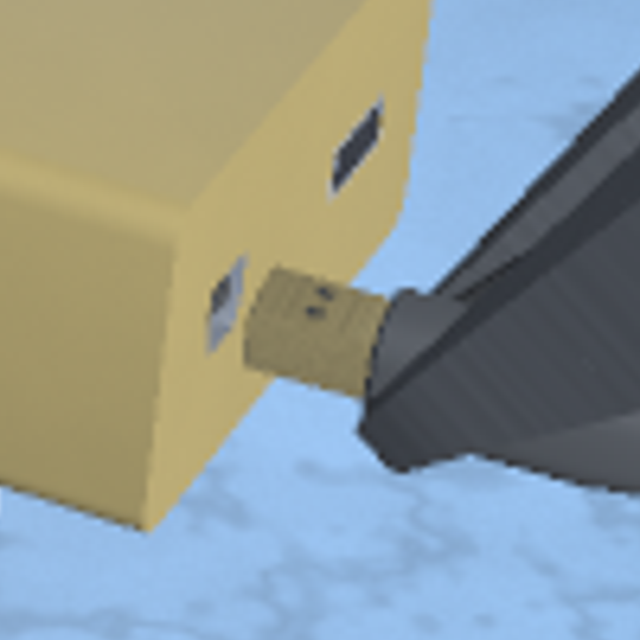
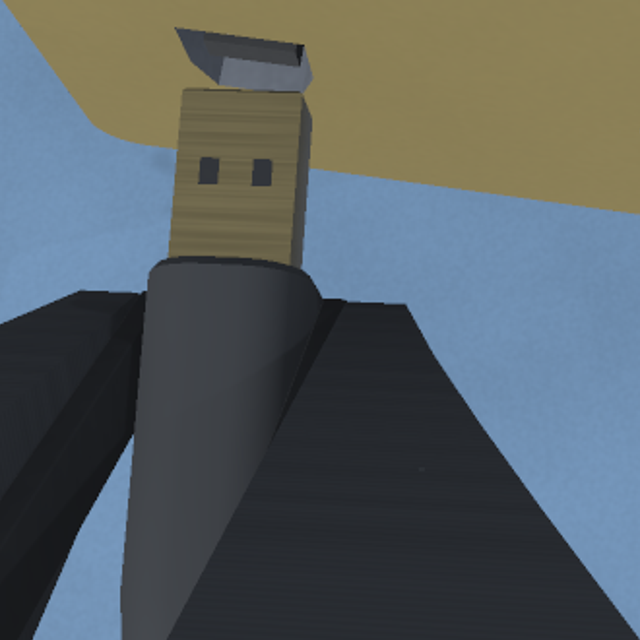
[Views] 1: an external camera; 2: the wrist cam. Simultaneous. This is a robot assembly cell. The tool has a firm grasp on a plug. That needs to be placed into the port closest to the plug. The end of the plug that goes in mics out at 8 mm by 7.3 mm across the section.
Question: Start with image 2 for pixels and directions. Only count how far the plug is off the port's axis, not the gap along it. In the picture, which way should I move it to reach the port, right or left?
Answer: left

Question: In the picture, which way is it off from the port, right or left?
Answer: right

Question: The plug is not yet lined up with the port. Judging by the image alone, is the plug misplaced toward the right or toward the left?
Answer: Toward the right

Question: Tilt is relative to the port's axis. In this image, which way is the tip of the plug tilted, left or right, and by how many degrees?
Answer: Left, 6 degrees

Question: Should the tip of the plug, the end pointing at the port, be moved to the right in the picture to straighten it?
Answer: Yes
